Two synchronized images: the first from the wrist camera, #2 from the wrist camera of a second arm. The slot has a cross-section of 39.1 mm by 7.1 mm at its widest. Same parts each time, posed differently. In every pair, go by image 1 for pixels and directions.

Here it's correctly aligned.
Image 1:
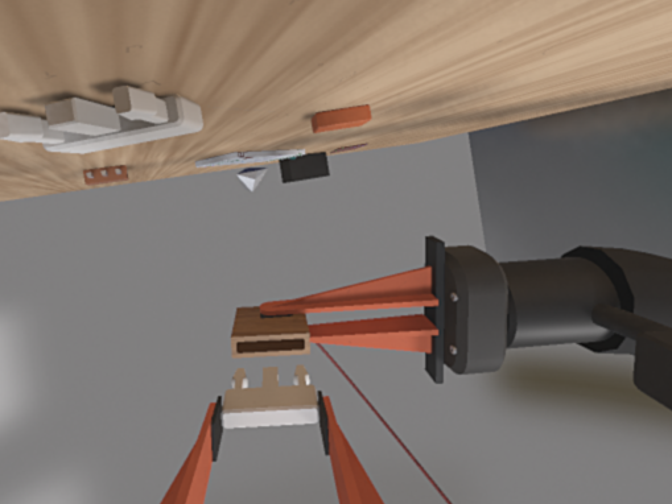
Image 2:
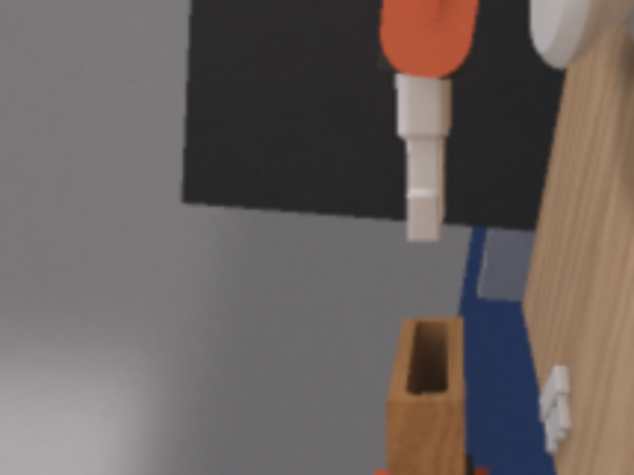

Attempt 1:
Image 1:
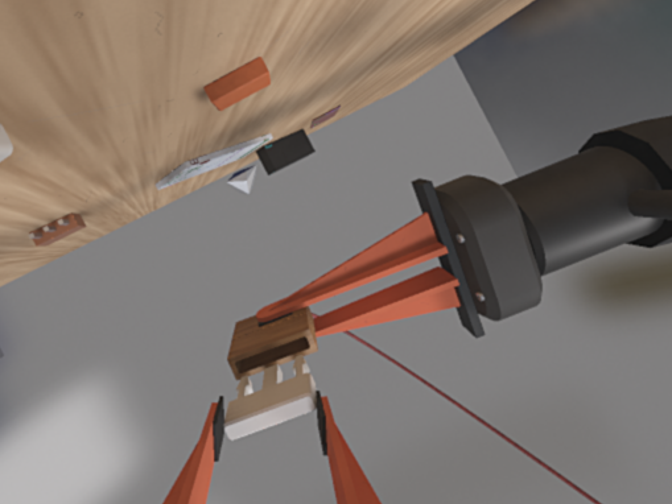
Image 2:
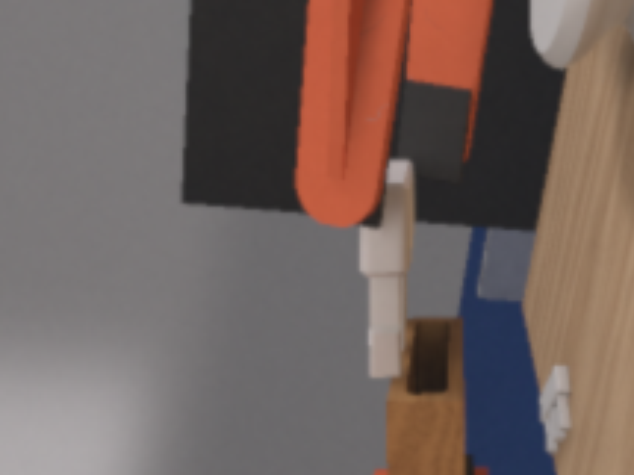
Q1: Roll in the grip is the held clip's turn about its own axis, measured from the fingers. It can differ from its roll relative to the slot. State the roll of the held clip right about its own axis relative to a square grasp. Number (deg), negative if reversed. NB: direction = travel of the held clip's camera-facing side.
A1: -21
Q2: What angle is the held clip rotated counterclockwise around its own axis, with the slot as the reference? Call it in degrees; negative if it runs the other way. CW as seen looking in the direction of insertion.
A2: 2
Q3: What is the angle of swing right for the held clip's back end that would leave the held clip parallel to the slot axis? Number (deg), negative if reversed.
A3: 2
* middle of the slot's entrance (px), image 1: (272, 355)
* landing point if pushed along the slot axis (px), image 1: (273, 369)
